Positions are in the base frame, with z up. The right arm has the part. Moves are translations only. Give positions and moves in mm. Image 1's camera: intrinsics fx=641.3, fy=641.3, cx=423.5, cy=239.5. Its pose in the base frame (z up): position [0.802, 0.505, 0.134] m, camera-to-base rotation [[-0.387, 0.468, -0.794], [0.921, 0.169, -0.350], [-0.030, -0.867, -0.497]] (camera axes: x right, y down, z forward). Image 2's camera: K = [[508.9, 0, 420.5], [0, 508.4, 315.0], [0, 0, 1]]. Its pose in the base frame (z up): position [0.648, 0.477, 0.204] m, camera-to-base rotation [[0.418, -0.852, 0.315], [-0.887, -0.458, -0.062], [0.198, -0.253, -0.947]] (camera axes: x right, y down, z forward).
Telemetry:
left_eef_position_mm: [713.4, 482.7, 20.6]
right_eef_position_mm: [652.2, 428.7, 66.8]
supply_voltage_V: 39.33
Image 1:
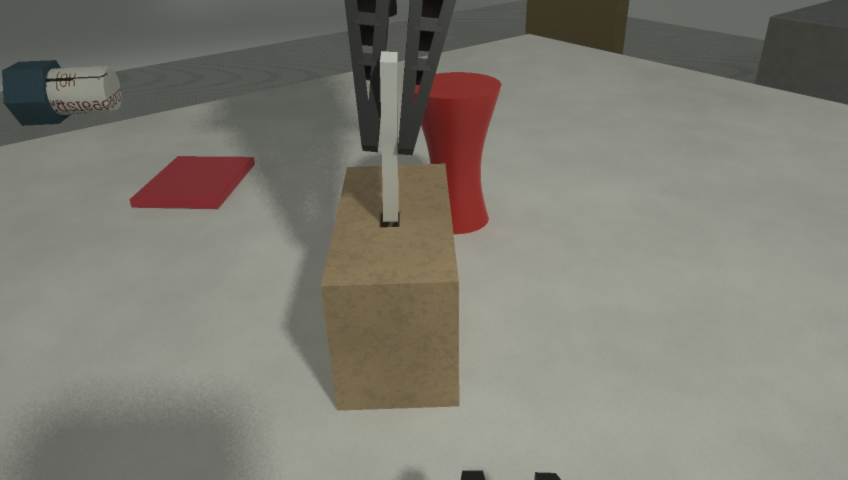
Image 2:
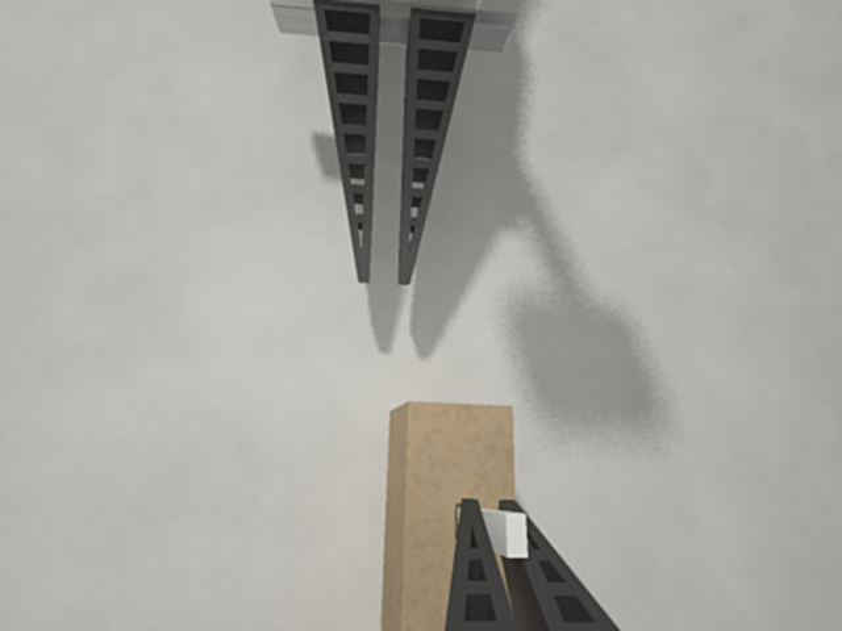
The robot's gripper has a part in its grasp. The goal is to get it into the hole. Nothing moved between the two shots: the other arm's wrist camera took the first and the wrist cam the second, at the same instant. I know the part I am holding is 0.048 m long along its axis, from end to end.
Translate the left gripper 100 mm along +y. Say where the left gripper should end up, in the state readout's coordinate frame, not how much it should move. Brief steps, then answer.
Now at [713.4, 482.7, 20.6]
Move by [0.0, 100.0, 0.0]
x: 713.4 + 0.0 = 713.4
y: 482.7 + 100.0 = 582.7
z: 20.6 + 0.0 = 20.6
Answer: [713.4, 582.7, 20.6]
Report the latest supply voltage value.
39.33 V
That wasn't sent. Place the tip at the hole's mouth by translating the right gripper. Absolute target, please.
[652.5, 428.2, 65.2]
